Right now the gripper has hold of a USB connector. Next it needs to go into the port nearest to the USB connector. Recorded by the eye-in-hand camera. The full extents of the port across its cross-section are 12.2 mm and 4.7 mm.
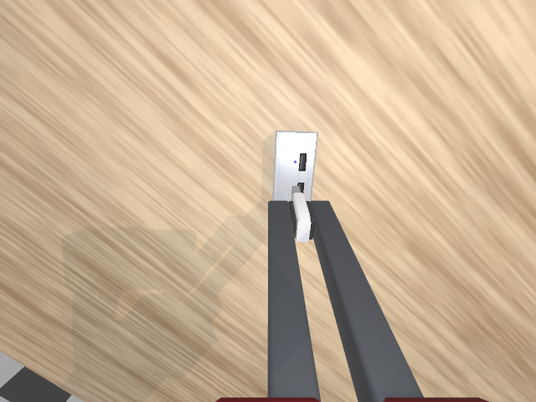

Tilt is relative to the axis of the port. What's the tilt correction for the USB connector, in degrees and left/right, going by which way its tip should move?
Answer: 2° right

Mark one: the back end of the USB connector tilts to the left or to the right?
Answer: right

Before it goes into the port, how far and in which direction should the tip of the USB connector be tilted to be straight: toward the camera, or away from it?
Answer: 13° away from the camera

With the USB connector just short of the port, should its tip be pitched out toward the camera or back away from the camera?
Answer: Back away from the camera

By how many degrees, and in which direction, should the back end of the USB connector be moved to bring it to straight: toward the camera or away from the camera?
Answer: 13°, toward the camera

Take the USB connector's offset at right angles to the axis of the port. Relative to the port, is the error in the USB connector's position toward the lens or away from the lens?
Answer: Toward the lens

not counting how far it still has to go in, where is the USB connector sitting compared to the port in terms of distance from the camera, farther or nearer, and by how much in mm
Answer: nearer, 2.3 mm

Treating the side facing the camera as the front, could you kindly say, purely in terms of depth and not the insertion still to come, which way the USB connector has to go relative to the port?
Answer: Toward the back

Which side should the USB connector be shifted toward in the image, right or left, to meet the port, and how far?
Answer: Right, 3.9 mm

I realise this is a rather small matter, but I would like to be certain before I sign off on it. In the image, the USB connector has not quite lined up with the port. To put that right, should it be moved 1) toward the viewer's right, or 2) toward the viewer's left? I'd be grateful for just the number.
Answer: 1
